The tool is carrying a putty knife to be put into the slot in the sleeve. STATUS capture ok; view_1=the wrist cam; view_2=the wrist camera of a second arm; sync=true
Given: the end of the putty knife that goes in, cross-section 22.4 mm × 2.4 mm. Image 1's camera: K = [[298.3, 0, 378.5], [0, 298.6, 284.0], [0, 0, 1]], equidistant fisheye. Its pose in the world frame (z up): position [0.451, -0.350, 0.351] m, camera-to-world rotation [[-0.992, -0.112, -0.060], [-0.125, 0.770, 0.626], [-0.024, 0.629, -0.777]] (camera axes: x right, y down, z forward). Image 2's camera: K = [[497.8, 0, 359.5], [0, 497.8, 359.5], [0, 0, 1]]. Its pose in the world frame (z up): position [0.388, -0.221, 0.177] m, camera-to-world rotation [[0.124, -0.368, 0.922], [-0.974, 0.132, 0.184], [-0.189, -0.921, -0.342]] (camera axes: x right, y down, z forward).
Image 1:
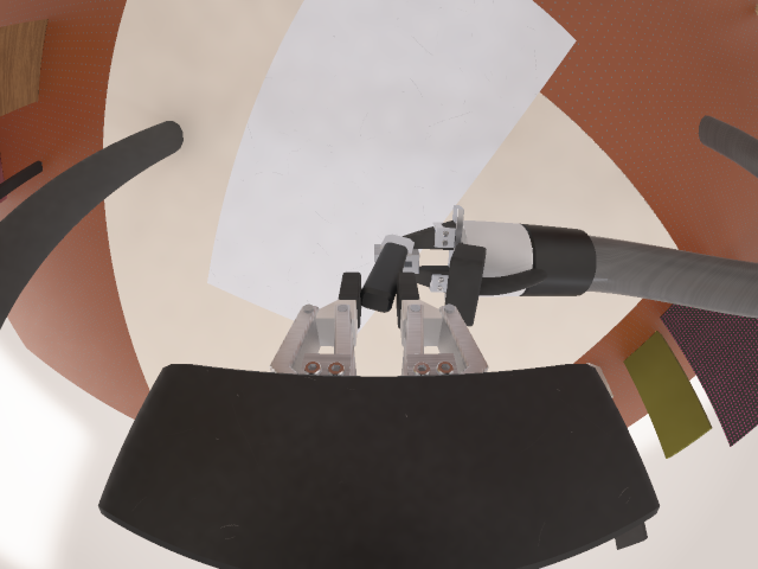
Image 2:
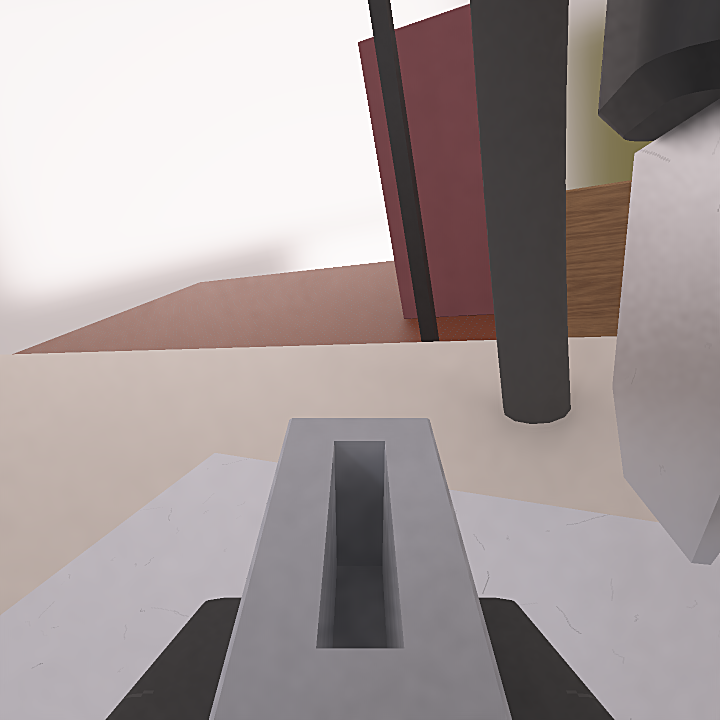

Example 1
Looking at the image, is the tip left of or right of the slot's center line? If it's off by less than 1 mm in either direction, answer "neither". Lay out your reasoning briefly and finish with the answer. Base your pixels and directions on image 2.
Tip at (659, 513), slot at (359, 516)
Gap along the axis ≈ 2.5 mm
Pushed straight in, it lands at (653, 537)
Its miss has a component of 294.3 px right
Scale that way ≈ 12.23 px/mm
Offset = 294.3 / 12.23 = 24.1 mm
So: right
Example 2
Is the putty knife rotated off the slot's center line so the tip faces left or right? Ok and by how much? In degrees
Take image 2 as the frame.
4° right
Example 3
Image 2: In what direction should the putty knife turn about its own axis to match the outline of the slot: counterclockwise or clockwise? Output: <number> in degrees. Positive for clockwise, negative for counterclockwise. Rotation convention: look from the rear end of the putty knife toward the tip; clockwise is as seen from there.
-11
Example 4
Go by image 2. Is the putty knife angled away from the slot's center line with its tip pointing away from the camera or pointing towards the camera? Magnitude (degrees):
11° towards
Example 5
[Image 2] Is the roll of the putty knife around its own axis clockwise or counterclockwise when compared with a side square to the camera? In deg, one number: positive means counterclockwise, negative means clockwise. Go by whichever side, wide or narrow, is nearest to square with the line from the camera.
22
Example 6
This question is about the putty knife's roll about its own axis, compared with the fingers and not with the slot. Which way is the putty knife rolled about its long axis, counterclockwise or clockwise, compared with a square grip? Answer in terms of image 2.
clockwise
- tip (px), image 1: (401, 237)
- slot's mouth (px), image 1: (396, 264)
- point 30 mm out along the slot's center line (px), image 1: (398, 281)
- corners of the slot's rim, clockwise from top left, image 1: (381, 261), (412, 261), (412, 267), (381, 267)
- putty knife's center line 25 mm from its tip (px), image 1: (396, 248)
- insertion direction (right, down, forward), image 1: [0.00, -0.47, 0.88]
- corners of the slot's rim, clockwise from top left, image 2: (334, 441), (384, 441), (404, 648), (316, 648)
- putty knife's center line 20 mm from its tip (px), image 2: (689, 265)
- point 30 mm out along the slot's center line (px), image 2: (359, 150)
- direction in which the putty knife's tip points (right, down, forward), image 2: [0.00, 0.98, 0.18]
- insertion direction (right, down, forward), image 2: [0.00, 0.93, 0.37]
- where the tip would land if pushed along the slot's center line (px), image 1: (400, 236)
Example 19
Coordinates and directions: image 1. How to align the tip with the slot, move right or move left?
left
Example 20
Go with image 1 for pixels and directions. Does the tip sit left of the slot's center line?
no
